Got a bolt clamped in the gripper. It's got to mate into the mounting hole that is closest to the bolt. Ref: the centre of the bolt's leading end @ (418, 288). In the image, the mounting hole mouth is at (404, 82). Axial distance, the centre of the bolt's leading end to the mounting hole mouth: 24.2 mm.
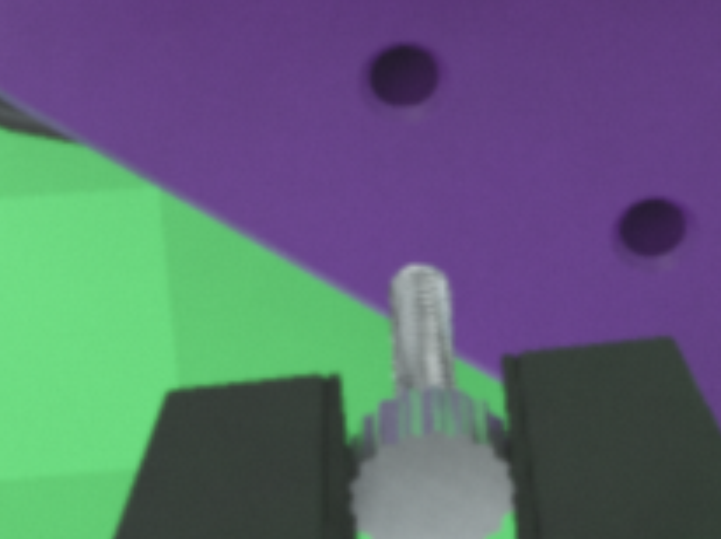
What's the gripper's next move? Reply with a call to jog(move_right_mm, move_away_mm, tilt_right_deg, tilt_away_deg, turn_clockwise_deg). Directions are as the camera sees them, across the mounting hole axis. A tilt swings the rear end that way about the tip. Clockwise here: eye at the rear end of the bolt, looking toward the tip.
jog(-0.1, -0.9, 0, -2, 0)
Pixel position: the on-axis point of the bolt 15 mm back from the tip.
(429, 452)
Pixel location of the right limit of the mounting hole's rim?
(439, 80)
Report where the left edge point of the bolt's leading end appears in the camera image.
(388, 290)
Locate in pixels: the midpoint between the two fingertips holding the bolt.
(429, 456)
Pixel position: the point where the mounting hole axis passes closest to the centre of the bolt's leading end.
(416, 276)
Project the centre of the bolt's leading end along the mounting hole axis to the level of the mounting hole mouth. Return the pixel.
(407, 92)
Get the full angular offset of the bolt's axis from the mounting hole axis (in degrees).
2.0°
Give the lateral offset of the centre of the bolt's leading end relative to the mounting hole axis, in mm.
0.9 mm
